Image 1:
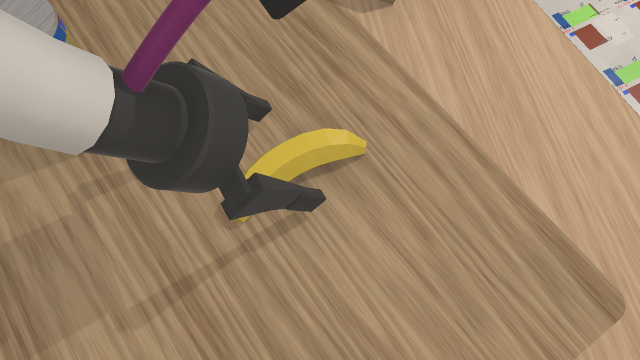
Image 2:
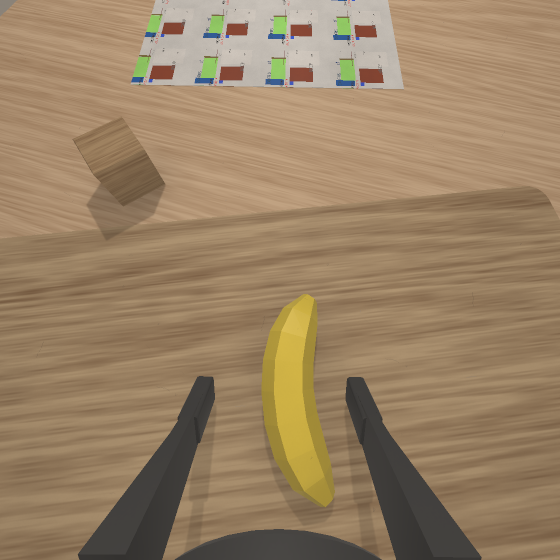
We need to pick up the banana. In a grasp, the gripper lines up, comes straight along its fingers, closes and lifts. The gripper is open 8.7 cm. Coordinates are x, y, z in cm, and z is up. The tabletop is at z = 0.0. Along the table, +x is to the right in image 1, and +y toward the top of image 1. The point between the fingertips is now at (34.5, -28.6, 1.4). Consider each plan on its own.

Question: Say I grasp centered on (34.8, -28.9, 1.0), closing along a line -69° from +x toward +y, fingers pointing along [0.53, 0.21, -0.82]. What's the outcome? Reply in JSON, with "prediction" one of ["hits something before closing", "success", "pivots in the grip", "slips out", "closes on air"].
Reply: {"prediction": "success"}

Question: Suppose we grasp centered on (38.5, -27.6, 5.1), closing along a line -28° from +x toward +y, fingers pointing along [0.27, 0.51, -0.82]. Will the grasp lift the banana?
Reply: No

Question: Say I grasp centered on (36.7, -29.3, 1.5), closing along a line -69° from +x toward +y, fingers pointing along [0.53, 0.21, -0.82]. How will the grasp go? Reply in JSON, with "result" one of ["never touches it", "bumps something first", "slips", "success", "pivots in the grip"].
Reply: {"result": "success"}

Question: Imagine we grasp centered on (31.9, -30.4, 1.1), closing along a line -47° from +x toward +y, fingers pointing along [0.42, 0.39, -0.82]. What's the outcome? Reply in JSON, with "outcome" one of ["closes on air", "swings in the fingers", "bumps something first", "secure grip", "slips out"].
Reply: {"outcome": "secure grip"}

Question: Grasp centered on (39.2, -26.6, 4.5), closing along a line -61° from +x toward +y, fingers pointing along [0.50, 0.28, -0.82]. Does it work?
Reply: No.

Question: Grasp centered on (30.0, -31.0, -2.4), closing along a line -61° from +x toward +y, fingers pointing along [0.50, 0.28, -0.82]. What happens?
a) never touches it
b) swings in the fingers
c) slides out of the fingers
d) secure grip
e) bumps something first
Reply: e

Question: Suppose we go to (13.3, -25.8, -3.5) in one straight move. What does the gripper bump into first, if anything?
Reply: The banana

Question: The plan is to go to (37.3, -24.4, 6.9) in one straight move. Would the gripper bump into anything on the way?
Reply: No
